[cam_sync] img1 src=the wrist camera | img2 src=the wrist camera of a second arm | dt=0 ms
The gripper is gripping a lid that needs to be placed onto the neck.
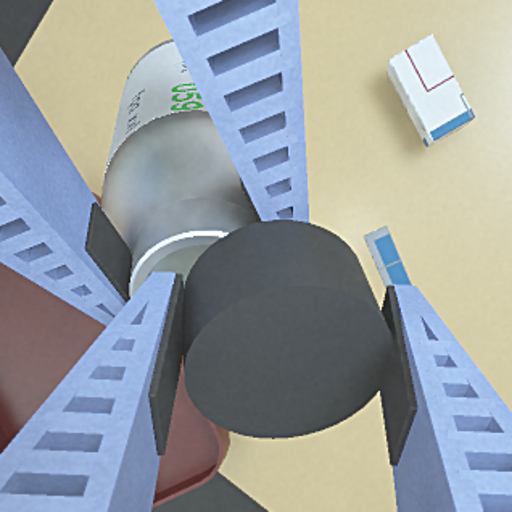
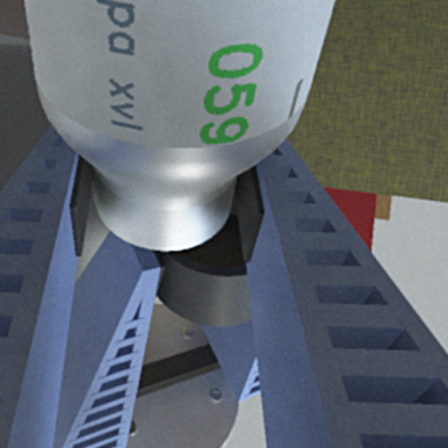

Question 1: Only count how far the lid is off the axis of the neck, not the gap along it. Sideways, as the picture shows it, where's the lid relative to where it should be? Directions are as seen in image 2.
Too far right
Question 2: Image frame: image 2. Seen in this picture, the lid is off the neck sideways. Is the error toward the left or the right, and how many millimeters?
Toward the right, 14.7 mm
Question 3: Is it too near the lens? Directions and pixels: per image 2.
No
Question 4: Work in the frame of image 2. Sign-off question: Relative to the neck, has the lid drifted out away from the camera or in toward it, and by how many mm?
Out away from the camera, 3.8 mm
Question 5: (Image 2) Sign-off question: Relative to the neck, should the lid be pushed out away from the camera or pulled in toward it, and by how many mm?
In toward the camera, 3.8 mm
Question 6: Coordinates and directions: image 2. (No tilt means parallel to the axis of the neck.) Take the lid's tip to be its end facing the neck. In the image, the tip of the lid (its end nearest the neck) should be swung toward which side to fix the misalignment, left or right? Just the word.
right
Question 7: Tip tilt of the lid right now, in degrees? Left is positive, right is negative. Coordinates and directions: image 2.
+2°
